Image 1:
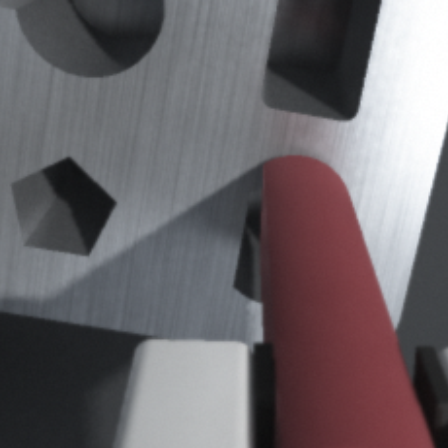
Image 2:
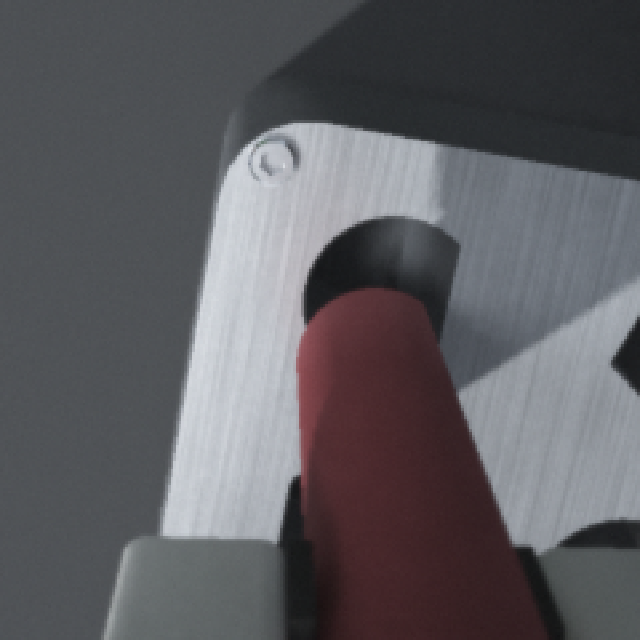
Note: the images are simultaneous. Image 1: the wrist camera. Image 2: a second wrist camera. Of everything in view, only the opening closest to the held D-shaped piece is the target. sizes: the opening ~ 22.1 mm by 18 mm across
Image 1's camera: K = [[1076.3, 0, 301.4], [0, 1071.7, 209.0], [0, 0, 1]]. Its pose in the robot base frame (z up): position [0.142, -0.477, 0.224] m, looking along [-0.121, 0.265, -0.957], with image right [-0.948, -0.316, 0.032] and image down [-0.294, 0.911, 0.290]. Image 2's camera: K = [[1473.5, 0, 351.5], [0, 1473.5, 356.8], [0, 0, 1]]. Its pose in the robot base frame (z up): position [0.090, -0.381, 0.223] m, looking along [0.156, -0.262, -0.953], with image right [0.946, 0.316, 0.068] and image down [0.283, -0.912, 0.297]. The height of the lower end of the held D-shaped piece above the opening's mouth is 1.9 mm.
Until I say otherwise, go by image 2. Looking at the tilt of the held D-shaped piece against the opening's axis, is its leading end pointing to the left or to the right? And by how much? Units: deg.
right, 1 deg
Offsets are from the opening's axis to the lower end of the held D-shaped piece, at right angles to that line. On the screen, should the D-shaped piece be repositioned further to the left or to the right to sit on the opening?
It should be repositioned further to the right.
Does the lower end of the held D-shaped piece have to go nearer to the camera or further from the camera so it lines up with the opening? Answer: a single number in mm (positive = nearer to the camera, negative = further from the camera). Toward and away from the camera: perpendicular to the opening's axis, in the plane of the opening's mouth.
6
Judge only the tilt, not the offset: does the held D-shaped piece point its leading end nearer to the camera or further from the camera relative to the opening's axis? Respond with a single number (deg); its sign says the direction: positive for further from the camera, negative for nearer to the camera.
1
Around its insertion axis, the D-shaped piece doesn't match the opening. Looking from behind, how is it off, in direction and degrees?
Counter-clockwise by 8°
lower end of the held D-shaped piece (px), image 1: (294, 210)
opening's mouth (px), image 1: (281, 247)
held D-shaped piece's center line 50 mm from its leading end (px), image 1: (311, 328)
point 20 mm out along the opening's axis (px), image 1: (282, 288)
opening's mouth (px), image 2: (391, 303)
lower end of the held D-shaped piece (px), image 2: (374, 364)
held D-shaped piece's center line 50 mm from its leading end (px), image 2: (410, 527)
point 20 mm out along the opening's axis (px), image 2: (408, 351)
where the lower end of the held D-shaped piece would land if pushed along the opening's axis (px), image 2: (373, 359)
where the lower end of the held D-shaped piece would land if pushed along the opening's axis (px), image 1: (294, 207)
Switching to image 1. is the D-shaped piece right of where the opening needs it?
yes
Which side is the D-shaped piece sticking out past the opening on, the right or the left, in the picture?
right
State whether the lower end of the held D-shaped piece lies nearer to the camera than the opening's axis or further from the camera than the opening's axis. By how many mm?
nearer, 7 mm
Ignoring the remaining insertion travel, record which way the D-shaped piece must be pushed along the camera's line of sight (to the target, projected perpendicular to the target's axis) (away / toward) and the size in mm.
Away, 7 mm
